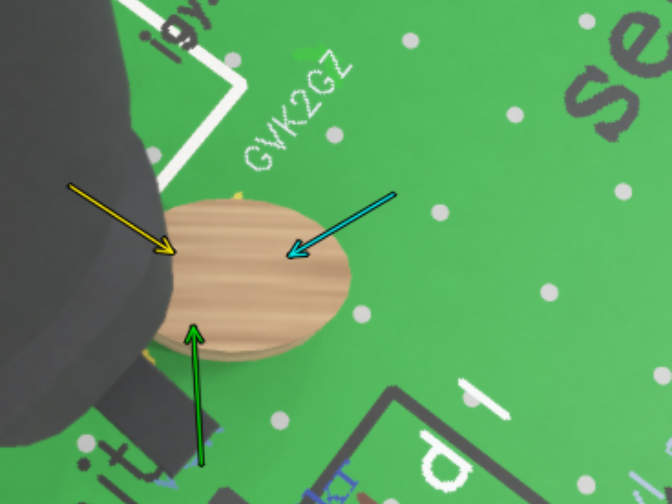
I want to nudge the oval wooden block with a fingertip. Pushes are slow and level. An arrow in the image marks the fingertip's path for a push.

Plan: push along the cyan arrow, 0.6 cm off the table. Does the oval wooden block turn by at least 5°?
No
